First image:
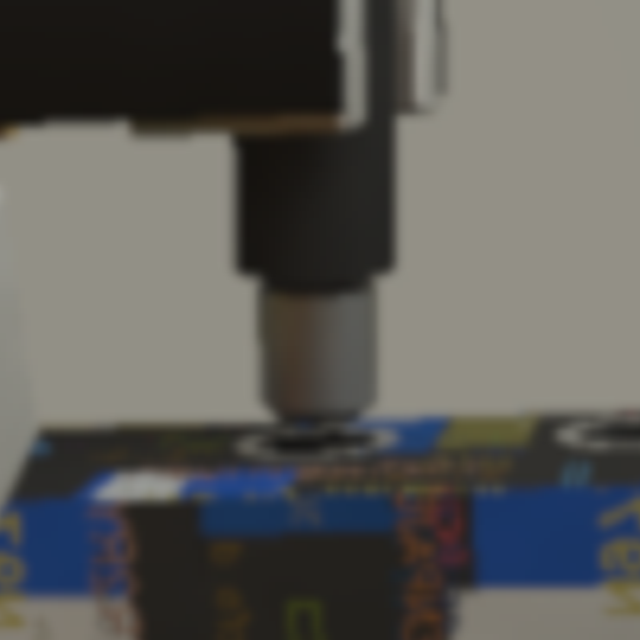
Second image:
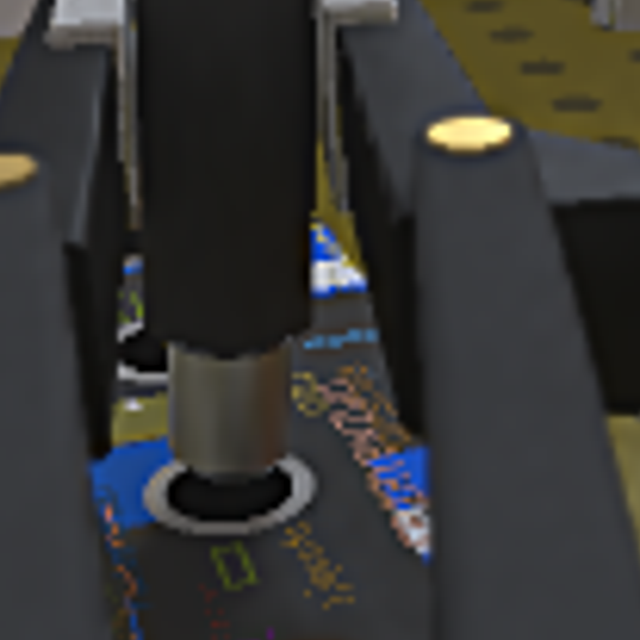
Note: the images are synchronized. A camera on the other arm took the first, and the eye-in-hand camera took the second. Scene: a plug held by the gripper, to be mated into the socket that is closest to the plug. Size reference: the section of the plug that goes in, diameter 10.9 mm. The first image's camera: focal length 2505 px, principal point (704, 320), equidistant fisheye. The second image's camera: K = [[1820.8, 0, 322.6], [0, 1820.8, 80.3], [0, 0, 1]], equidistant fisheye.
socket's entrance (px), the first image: (316, 442)
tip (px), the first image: (318, 416)
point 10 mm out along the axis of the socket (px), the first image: (309, 335)
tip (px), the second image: (231, 462)
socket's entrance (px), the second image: (229, 489)
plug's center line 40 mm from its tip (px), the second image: (225, 21)
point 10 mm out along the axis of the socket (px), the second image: (219, 391)
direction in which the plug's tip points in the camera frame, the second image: [0.00, 0.97, 0.25]
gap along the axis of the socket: 2.5 mm
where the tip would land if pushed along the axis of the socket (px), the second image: (233, 486)
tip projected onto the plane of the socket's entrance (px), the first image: (320, 443)

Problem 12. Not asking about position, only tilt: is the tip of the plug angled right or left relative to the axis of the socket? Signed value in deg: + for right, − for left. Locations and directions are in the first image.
-2.3

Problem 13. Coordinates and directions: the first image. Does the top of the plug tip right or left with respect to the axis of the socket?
right

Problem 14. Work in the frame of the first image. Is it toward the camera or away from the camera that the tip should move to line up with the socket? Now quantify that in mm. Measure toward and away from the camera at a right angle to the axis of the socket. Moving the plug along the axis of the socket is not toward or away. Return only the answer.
away, 0.6 mm

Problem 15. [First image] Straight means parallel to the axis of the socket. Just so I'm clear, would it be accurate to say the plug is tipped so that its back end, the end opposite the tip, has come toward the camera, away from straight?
Yes

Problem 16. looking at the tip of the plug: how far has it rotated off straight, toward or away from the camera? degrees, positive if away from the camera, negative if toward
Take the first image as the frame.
+4.9°
